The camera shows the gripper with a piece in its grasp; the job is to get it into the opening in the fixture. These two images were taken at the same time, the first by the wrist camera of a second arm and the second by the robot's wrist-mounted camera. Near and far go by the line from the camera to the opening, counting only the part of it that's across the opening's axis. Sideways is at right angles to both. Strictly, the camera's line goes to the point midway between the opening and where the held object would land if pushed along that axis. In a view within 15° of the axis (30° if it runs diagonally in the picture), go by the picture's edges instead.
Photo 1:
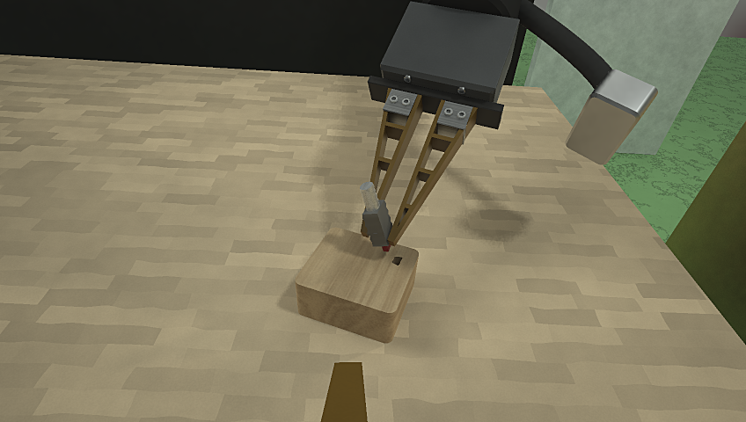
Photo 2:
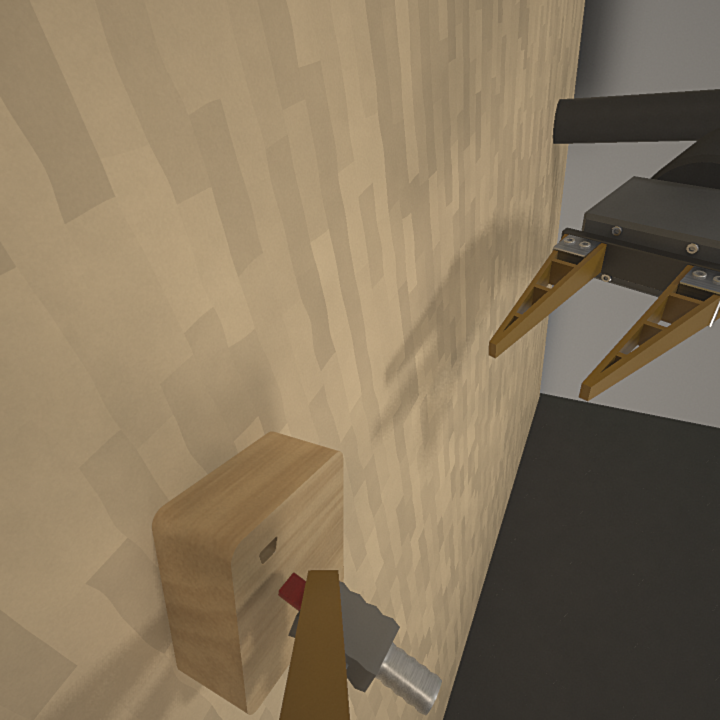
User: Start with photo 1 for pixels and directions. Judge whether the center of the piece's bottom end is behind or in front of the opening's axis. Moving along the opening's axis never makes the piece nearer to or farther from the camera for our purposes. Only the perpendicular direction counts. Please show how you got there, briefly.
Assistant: Photo 1: tip at [387, 248], opening at [396, 260]
Photo 2: tip at [285, 584], opening at [269, 551]
Let g be the gap along the axis, d the offset away from photo 1's camera, and s the offset to the right in photo 1
s ≈ -6.4 mm
In photo 1 it looks 6.0 mm out along the axis: 0.72 g + 0.7 d + 0.01 s = 6.0
In photo 2 it looks 7.0 mm out along the axis: 0.87 g - 0.21 d - 0.44 s = 7.0
Solving: g = 5.5 mm, d = 3.0 mm
Answer: behind
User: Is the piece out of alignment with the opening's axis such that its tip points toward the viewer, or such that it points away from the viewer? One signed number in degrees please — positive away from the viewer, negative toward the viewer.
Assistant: -4
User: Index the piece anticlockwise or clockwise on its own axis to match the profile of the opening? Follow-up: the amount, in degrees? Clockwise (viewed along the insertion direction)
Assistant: clockwise, 3 deg
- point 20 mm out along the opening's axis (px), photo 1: [400, 234]
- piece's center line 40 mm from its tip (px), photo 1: [367, 189]
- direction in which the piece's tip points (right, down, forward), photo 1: [0.26, 0.81, 0.52]
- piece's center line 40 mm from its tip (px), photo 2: [424, 690]
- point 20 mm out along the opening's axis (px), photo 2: [337, 581]
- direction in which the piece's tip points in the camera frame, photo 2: [-0.84, -0.47, 0.28]
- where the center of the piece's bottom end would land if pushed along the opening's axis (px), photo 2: [267, 576]
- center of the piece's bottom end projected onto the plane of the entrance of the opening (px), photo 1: [386, 255]
